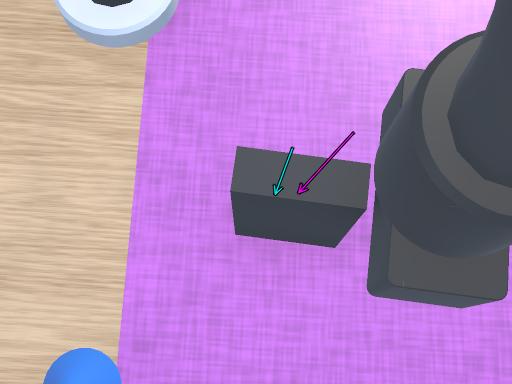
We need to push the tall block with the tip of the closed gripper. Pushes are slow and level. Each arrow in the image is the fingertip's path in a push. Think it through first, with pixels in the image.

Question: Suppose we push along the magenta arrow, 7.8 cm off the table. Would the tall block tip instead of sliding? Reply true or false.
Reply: Center of mass: (293, 204)
Path: (353, 133) to (298, 192)
The push is 7.8 cm up, and the edge of the base is 1.4 cm past the center of mass.
Tipping takes table friction over about 0.2, and most tables have more.
Answer: true
